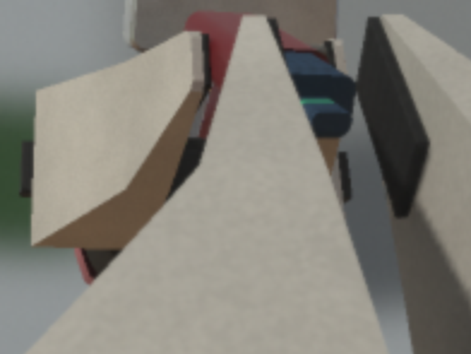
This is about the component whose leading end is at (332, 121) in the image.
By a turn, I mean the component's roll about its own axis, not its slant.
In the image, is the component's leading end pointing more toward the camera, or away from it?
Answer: toward
